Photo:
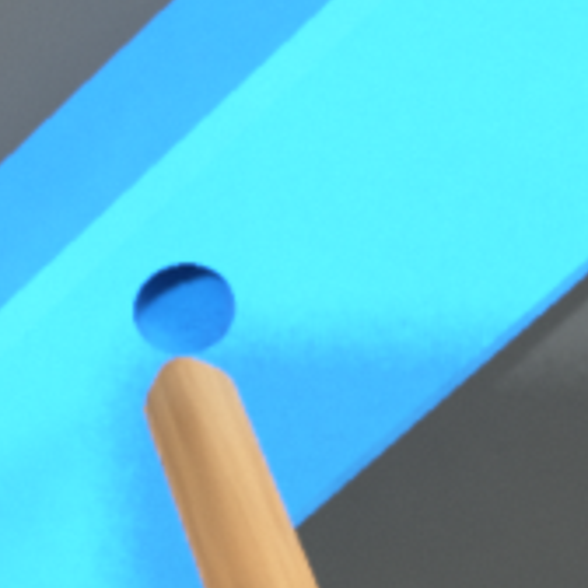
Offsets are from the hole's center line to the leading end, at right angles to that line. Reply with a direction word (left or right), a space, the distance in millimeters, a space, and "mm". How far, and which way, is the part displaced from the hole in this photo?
left 1.5 mm
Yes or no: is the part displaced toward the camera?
No
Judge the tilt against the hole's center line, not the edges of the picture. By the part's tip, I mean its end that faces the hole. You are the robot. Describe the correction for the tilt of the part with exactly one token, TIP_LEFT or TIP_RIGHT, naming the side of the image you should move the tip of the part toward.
TIP_RIGHT
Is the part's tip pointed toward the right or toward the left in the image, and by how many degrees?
Toward the left, 2.9°
